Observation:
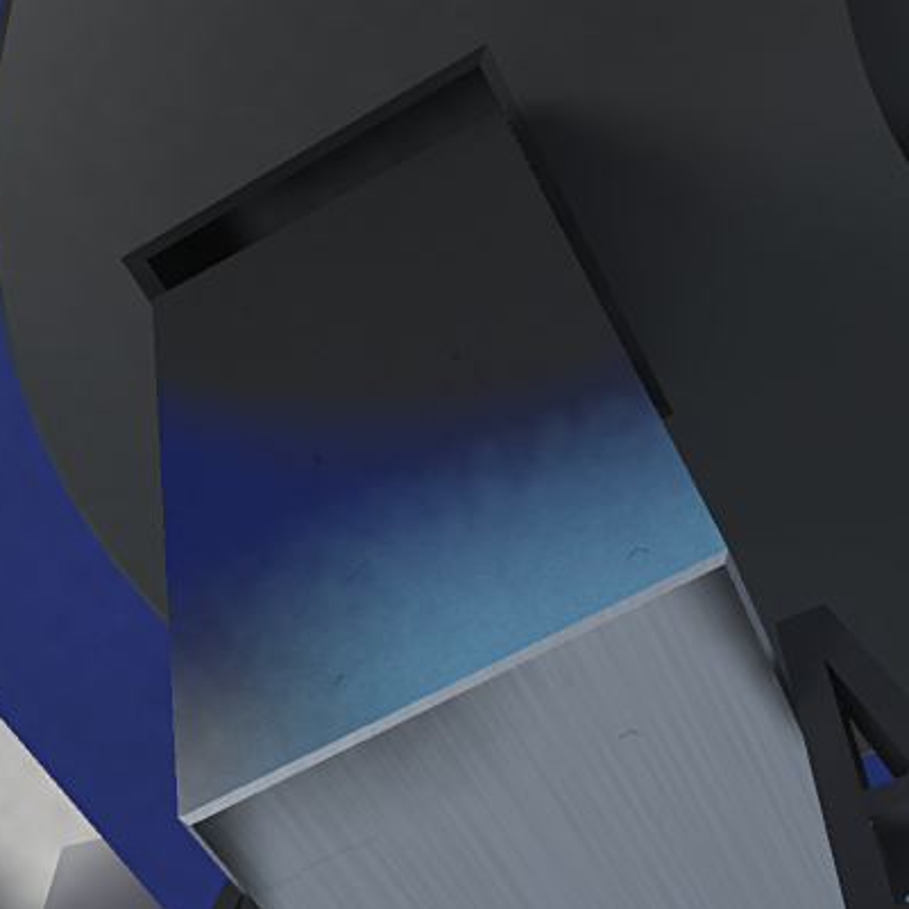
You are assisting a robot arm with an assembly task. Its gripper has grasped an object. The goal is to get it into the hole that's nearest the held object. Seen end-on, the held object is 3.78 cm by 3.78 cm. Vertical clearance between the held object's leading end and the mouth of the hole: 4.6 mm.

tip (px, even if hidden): x=411, y=364
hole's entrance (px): x=405, y=338
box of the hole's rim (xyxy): [143, 68, 653, 565]
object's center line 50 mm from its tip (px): x=494, y=641
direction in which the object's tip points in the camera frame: [-0.17, -0.64, 0.74]
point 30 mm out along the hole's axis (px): x=398, y=457
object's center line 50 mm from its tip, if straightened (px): x=398, y=598
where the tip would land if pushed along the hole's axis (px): x=412, y=347
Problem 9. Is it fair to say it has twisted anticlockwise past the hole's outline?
No
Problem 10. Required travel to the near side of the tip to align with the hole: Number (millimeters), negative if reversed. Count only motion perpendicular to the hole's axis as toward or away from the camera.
1
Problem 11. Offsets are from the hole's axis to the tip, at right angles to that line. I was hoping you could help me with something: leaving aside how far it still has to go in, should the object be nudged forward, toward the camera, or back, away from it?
forward
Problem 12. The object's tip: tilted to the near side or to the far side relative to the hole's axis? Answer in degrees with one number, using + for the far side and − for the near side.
-4.3
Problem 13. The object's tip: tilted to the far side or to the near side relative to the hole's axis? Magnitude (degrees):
near side, 4.3°
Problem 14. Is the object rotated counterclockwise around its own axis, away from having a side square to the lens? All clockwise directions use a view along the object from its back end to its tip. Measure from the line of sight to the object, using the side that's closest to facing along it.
yes
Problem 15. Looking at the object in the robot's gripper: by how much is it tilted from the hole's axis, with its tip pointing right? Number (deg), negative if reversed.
-9.2
